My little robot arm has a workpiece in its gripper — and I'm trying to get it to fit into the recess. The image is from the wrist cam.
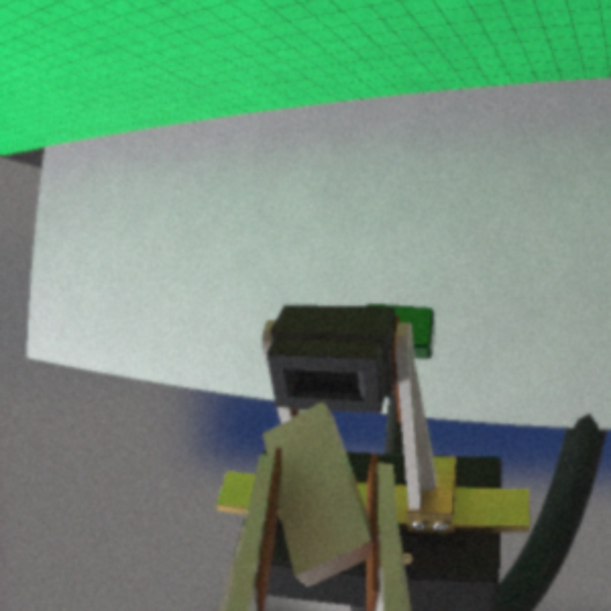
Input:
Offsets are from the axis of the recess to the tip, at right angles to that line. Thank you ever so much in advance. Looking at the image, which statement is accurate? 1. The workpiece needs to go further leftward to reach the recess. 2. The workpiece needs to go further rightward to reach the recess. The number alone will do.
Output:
2

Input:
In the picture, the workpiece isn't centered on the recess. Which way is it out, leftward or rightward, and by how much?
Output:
Leftward, 2.7 mm

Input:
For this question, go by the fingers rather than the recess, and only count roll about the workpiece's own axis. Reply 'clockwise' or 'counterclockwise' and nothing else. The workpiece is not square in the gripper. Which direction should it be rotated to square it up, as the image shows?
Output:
clockwise

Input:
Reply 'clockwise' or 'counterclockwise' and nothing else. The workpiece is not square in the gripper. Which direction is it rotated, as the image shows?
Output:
counterclockwise

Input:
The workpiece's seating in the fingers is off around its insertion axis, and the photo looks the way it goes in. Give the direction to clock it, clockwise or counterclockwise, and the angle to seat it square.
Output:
clockwise, 31°

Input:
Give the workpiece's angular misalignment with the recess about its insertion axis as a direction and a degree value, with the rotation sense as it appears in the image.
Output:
anticlockwise 22 deg

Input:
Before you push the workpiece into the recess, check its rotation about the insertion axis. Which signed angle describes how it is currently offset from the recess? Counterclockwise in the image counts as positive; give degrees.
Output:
+22°

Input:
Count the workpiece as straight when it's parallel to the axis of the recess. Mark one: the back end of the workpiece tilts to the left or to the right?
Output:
right

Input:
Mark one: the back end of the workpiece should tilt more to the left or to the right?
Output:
left

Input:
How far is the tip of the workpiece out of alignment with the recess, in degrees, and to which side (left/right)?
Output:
24 degrees, left
